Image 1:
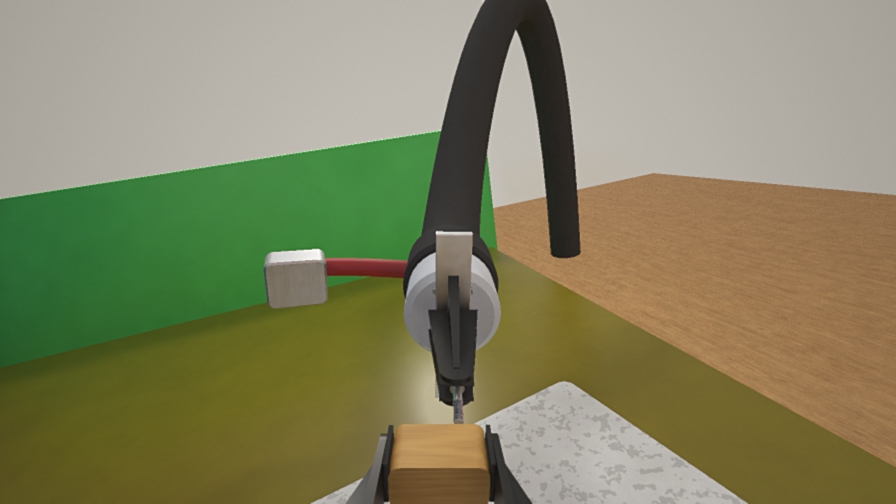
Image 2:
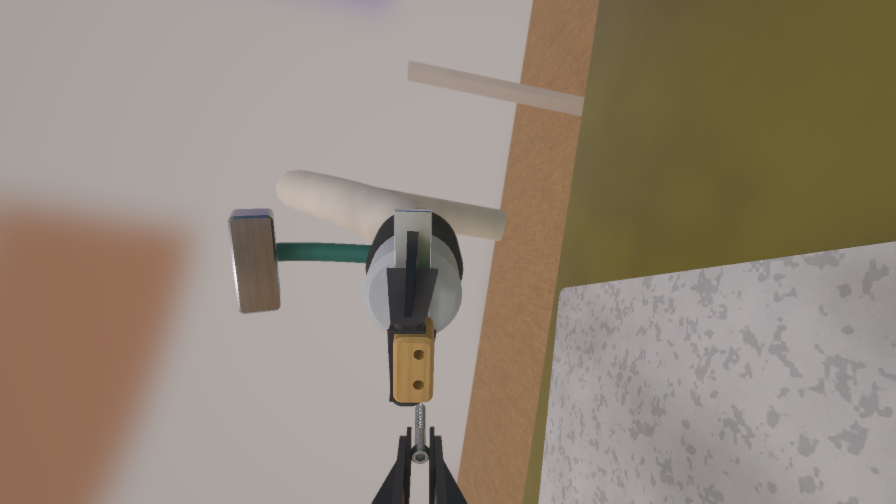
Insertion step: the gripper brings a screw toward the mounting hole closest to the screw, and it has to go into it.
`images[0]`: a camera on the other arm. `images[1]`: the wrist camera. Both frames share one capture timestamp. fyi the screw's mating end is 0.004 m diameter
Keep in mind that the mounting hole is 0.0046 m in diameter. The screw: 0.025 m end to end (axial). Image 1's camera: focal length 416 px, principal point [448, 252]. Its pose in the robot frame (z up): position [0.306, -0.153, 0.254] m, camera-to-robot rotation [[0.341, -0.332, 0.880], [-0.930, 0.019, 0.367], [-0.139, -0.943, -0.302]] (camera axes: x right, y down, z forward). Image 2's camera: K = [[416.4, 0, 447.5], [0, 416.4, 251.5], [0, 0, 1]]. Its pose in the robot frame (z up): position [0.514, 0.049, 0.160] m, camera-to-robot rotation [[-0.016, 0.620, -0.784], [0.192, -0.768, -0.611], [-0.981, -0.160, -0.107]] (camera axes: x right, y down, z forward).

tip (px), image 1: [458, 423]
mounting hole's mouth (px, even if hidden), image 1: [455, 444]
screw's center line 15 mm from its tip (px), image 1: [457, 399]
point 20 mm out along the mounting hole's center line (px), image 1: [453, 407]
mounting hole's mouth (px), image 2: [418, 385]
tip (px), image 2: [420, 407]
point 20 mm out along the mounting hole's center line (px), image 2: [417, 418]
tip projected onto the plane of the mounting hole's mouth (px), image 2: [420, 388]
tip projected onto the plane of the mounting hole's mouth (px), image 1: [460, 446]
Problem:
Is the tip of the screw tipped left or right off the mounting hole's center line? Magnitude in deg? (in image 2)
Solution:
1° left
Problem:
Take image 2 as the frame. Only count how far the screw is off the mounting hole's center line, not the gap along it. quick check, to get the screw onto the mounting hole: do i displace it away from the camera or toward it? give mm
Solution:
toward the camera, 1.7 mm
